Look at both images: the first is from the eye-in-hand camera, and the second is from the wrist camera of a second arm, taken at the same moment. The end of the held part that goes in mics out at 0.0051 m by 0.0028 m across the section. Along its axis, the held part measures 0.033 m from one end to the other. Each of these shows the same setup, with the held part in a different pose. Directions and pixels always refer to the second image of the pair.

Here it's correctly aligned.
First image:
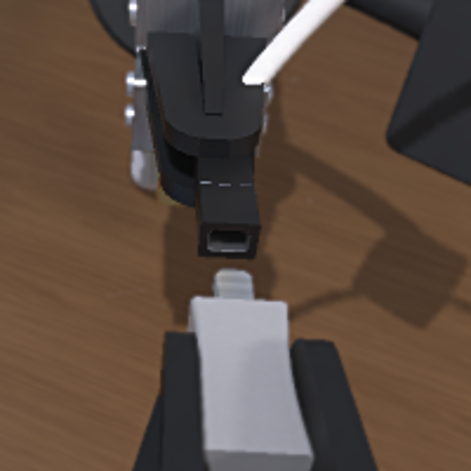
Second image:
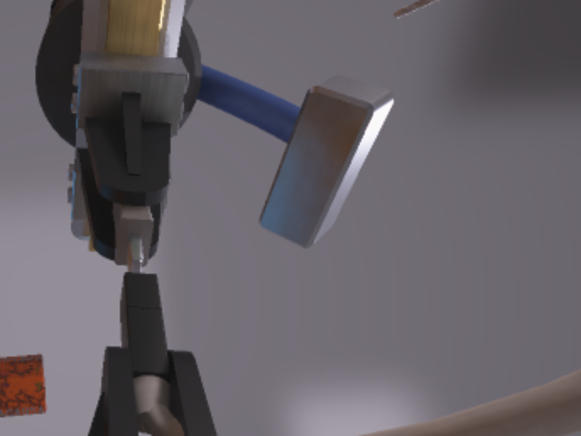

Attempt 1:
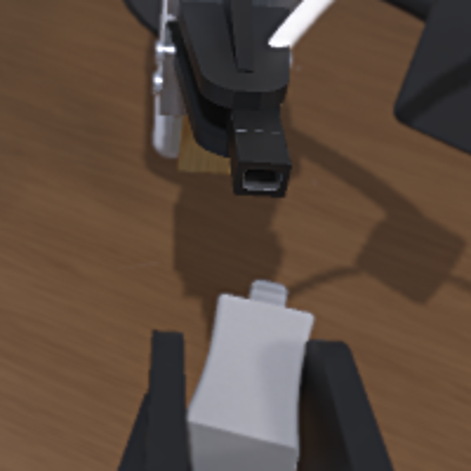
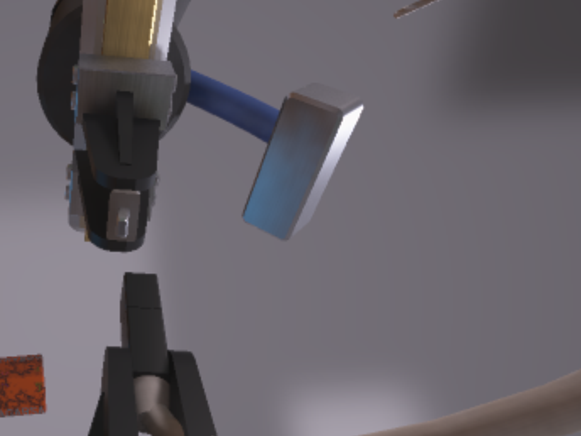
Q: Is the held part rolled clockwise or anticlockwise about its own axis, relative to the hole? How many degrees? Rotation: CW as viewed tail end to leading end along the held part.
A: 1 degree clockwise
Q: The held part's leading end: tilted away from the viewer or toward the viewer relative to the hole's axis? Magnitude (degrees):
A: 14 degrees toward
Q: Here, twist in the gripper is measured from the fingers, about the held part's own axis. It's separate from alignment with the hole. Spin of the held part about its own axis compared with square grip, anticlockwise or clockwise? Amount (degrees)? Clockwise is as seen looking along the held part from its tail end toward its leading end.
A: 3 degrees clockwise

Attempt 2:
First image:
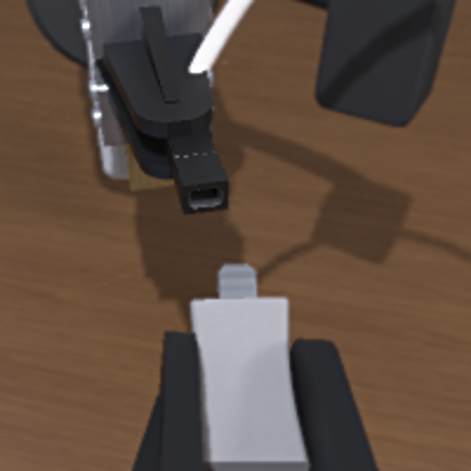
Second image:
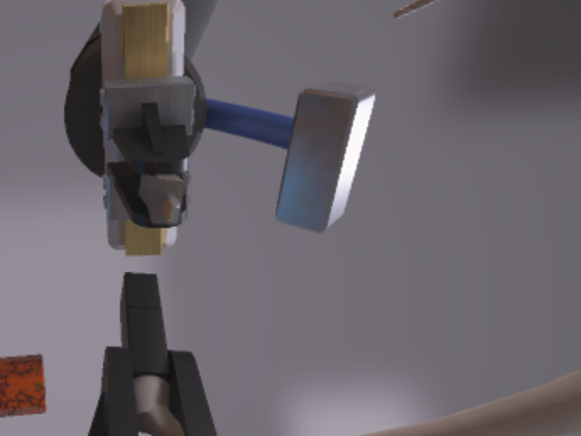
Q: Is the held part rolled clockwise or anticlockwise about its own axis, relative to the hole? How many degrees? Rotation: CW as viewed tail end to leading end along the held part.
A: 2 degrees anticlockwise
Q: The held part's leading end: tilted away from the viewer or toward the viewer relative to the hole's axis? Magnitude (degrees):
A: 9 degrees toward
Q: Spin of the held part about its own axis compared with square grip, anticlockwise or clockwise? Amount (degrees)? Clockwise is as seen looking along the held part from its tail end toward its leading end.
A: 8 degrees anticlockwise

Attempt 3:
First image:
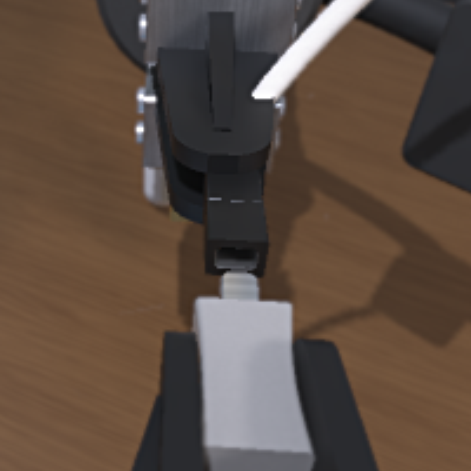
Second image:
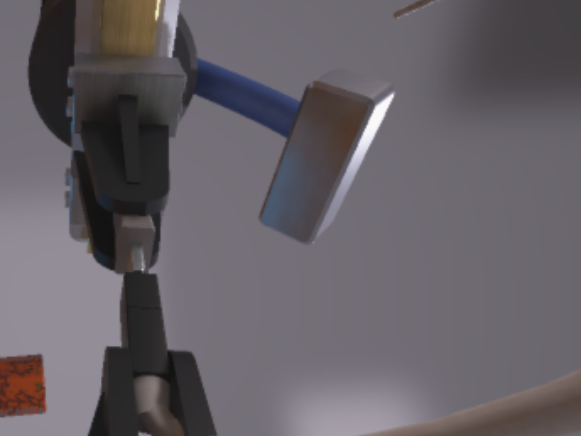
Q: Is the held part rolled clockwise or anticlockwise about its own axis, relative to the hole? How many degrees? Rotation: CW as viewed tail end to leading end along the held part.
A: 0 degrees
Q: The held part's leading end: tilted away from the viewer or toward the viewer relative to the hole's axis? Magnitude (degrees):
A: 0 degrees
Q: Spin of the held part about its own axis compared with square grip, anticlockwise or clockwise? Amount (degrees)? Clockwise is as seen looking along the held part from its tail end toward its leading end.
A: 1 degree anticlockwise
